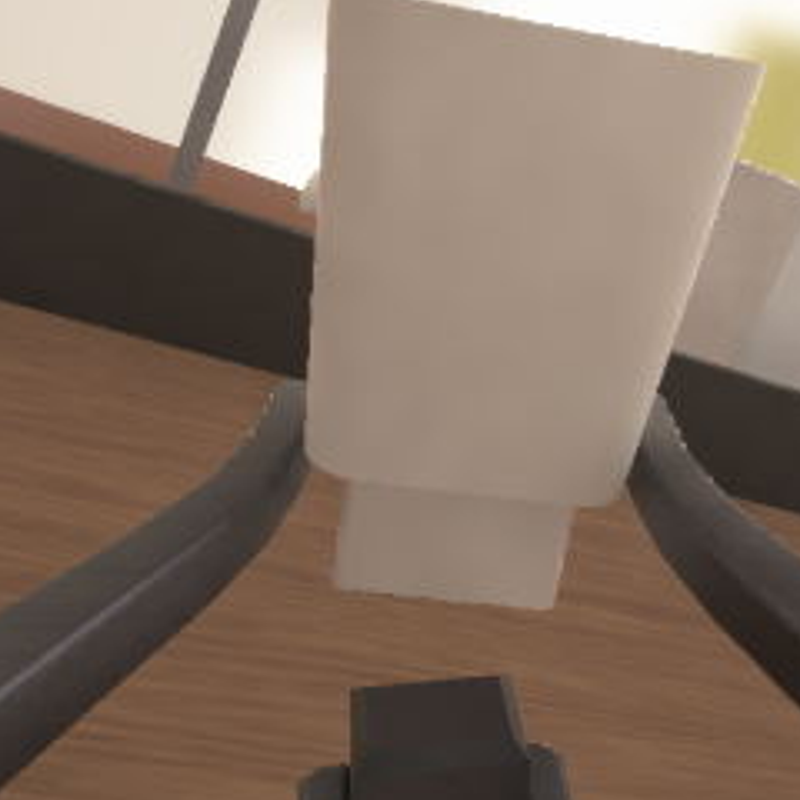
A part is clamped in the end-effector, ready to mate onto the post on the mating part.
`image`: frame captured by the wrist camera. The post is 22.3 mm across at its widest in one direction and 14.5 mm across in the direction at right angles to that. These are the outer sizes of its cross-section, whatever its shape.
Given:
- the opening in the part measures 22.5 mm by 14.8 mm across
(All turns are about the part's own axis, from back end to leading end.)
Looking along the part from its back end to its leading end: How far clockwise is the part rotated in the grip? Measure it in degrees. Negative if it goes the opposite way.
-4
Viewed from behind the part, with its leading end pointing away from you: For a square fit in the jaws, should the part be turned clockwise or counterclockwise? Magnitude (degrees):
clockwise, 4°
